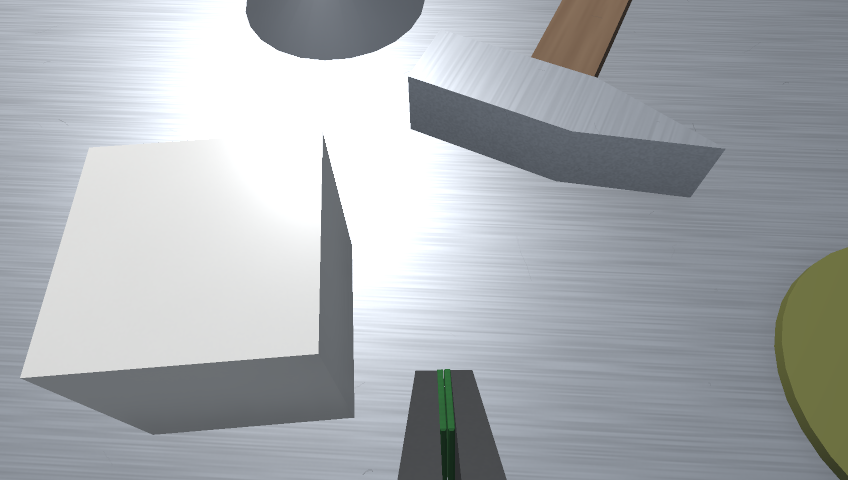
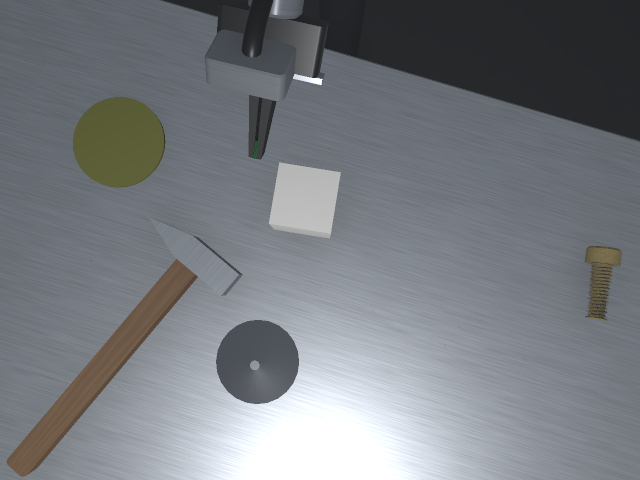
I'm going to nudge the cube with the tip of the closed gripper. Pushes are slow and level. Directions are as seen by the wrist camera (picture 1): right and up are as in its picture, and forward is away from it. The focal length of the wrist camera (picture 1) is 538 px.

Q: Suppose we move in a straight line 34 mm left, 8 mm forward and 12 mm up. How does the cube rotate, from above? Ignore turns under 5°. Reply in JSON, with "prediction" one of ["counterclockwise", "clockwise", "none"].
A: {"prediction": "clockwise"}

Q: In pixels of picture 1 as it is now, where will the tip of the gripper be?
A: [295, 333]

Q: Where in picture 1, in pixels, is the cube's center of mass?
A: [232, 293]

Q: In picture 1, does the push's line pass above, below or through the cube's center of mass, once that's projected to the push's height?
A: Below it

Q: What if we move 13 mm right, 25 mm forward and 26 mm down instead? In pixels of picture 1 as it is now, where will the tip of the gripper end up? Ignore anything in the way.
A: [490, 470]

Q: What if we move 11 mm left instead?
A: [391, 397]

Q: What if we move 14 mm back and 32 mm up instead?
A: [446, 249]

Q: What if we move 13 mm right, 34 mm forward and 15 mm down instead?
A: [486, 413]

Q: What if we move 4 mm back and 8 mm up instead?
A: [444, 361]

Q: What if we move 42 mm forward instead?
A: [438, 355]

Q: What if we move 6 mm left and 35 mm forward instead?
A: [417, 360]

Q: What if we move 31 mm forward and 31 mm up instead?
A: [439, 250]
